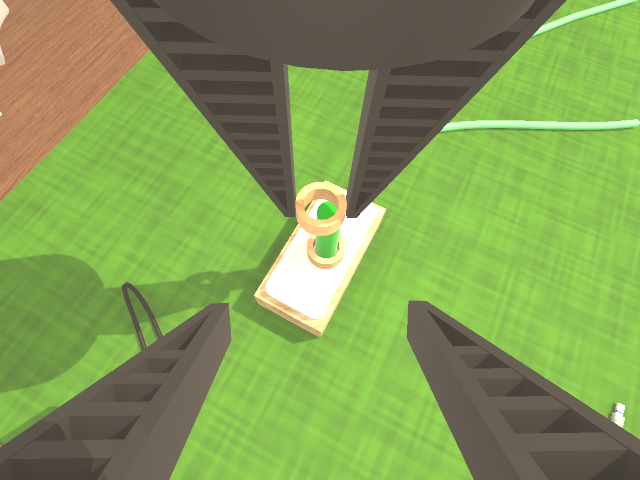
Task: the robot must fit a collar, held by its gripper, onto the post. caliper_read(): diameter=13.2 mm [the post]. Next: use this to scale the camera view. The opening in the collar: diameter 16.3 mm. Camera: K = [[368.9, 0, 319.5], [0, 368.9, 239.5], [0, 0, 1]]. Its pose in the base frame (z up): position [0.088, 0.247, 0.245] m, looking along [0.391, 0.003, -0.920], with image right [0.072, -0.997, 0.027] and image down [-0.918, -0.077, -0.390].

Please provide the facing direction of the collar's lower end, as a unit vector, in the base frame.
[-0.01, 0.00, -1.00]

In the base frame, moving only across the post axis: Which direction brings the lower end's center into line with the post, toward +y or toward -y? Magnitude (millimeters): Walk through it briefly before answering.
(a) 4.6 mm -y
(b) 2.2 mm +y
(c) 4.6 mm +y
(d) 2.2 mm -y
Move to the right ≈ 4.6 mm, along [-0.01, -1.00, 0.00]
Move away from the viewer ≈ 3.9 mm, along [1.00, -0.01, 0.00]
y: 4.6 × -1.0 + 3.9 × -0.01 = -4.6 mm
Final answer: a

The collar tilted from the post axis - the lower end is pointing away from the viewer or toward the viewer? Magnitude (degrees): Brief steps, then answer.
If it were straight, the collar would be seen about 27° from end-on
It's seen about 28° from end-on
Its rear end leans 28 - 27 = 1° away from the viewer, so its lower end points toward the viewer
Final answer: 1° toward

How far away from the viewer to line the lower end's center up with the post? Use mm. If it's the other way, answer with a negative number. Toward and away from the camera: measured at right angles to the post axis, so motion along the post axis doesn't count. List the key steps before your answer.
Lower end at [320, 214], post at [330, 212]
Gap along the axis ≈ 5.2 mm
Pushed straight on, it lands at [320, 218]
Its miss has a component of 7.1 px toward the viewer
Scale that way ≈ 1.81 px/mm
Offset = 7.1 / 1.81 = 3.9 mm
Final answer: 3.9

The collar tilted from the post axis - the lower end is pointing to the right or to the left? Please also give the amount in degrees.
0°

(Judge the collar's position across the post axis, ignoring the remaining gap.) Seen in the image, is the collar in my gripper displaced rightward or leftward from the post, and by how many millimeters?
Leftward, 4.6 mm
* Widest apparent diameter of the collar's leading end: 49 px
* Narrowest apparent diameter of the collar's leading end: 43 px
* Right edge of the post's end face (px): [343, 213]
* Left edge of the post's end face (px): [316, 211]
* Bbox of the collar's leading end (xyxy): [296, 193, 344, 236]
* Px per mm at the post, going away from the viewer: 1.8
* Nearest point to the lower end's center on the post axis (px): [330, 207]
